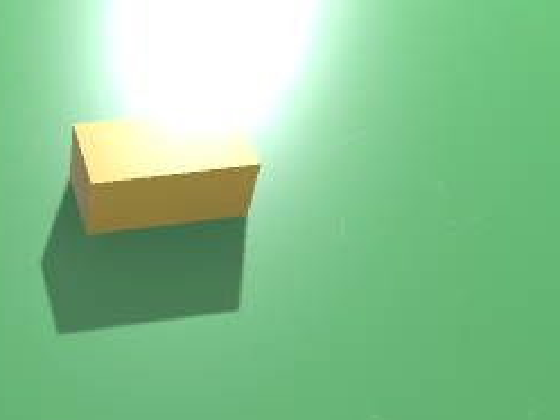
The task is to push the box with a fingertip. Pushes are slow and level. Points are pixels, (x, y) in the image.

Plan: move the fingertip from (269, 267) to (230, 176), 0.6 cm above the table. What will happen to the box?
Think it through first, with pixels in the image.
In the image, it goes mostly up.
The center of mass is at (161, 169). Projected to the push's height, it's at (158, 183).
The push's line passes right of the center of mass.
Pushing up, right of the center of mass, turns it counterclockwise.
Answer: It slides, and turns counterclockwise by about 40° (seen from above).
